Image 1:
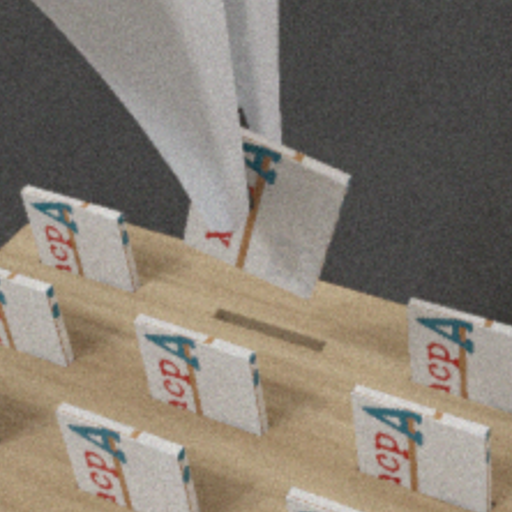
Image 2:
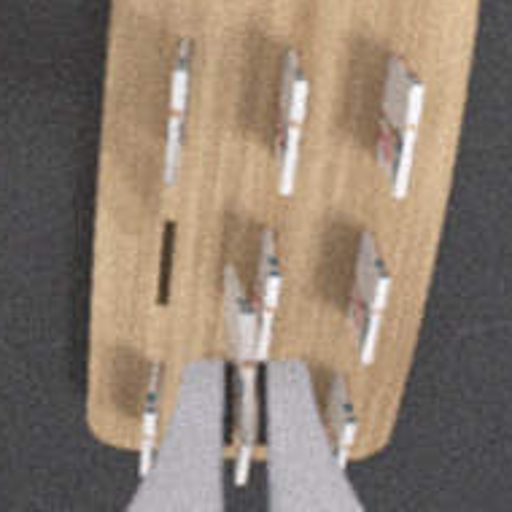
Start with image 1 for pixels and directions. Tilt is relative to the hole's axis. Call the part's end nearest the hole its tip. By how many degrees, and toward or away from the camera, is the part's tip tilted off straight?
14 degrees, away from the camera.
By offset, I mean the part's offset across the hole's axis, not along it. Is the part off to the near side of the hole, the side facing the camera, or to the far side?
near
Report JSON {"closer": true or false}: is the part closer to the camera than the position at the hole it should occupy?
{"closer": true}
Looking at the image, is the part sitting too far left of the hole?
Yes
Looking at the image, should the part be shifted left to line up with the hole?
No
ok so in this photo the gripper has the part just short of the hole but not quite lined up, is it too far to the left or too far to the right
too far to the left
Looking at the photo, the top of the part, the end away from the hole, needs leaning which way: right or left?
left
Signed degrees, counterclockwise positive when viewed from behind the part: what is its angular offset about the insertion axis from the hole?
+6
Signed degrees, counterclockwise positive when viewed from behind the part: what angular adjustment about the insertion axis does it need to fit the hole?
-6
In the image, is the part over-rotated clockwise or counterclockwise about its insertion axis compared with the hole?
counterclockwise
